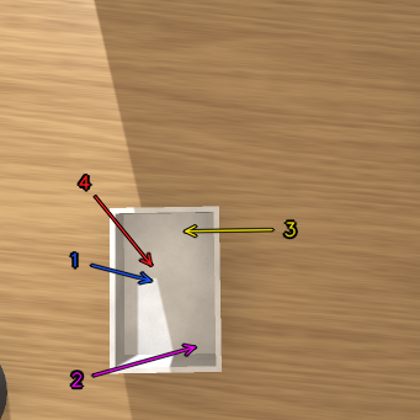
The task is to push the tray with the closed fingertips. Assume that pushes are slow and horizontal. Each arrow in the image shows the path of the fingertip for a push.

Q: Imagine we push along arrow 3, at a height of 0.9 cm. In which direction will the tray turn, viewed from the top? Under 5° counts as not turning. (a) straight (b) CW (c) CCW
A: c
